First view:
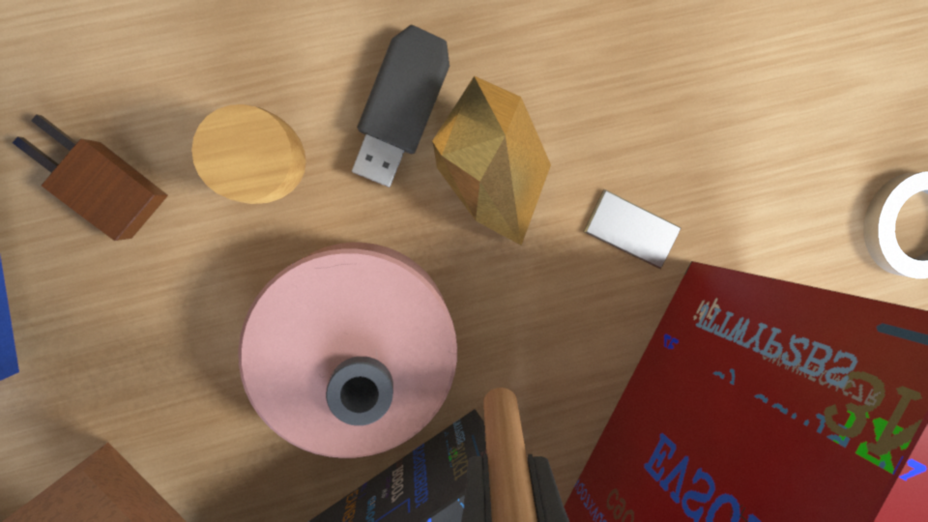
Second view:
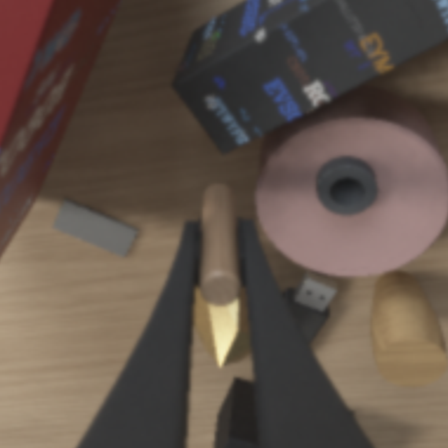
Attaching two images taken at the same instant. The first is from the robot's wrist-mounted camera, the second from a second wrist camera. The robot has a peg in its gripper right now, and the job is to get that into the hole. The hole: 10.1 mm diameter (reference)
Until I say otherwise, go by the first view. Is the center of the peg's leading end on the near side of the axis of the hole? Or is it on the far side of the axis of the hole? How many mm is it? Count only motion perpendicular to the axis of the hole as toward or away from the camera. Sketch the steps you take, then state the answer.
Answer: The first view: leading end at (500, 400), hole at (359, 394)
The second view: leading end at (219, 196), hole at (347, 191)
Let g be the gap along the axis, d the offset away from the first view's camera, and s the offset to the right in the first view
s ≈ 36.2 mm
In the first view it looks -4.8 mm out along the axis: 0.37 g + 0.87 d - 0.32 s = -4.8
In the second view it looks -2.4 mm out along the axis: 0.58 g - 0.81 d - 0.05 s = -2.4
Solving: g = 6.2 mm, d = 5.2 mm
=> Far side, 5.2 mm
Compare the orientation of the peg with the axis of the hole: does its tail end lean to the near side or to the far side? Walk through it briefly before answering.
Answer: If it were straight, the peg would be seen about 24° from end-on
It's seen about 34° from end-on
Its tail end leans 34 - 24 = 10° to the far side, so its leading end points to the near side
=> Far side
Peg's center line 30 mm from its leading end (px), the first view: (509, 484)
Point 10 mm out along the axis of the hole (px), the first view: (356, 409)
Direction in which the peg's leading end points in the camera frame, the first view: [0.00, -0.31, 0.95]
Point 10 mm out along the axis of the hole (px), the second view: (349, 213)
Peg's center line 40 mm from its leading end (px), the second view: (220, 271)
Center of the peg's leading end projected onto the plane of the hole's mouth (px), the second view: (221, 183)
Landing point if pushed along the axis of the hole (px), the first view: (495, 391)
